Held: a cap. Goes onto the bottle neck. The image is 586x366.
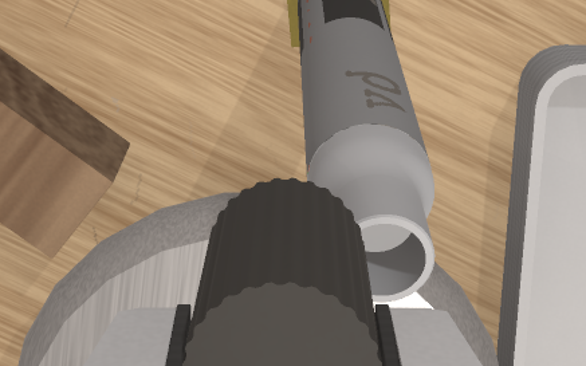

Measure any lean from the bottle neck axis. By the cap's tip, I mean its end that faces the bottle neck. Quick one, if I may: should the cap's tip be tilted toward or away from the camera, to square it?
Toward

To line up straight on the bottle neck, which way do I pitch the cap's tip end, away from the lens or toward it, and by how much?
Toward the lens, 10°

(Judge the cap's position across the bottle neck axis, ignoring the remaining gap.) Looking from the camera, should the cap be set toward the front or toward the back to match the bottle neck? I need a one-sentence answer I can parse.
It should be set toward the back.

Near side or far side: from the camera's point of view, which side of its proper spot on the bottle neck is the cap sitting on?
Near side

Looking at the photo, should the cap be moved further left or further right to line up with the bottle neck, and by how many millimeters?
Further right, 12.2 mm
